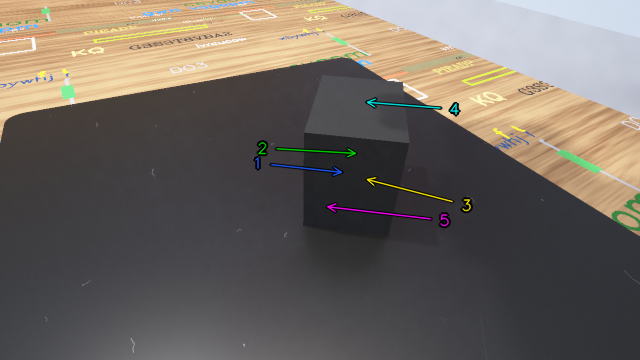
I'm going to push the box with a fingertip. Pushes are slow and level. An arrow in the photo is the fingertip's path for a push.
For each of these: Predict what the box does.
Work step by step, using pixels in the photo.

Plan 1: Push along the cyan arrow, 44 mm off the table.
Center of mass: (354, 152)
Path: (440, 108) to (367, 102)
Looking along the push, its line passes 29 mm right of the center of mass.
Pushing on the right turns it counterclockwise.
Answer: It slides, and turns counterclockwise by about 25° (seen from above).
